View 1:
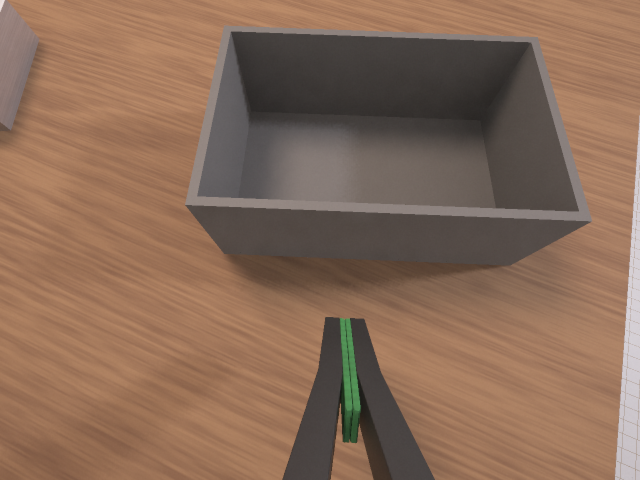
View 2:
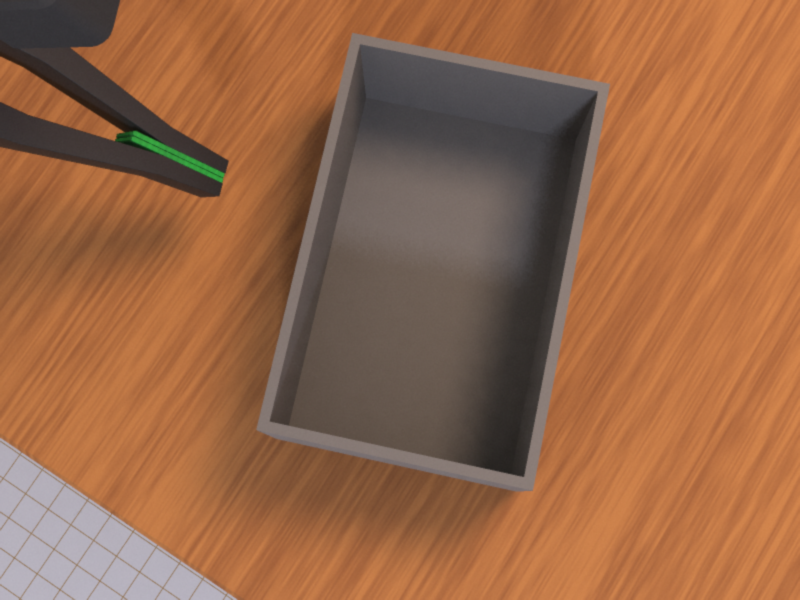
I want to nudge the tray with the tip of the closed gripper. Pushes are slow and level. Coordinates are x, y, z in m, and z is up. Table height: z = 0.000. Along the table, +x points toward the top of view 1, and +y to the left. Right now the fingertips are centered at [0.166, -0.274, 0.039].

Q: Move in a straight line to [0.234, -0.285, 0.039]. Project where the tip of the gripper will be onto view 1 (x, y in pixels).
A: [362, 182]

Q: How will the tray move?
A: It slides along with almost no turn.
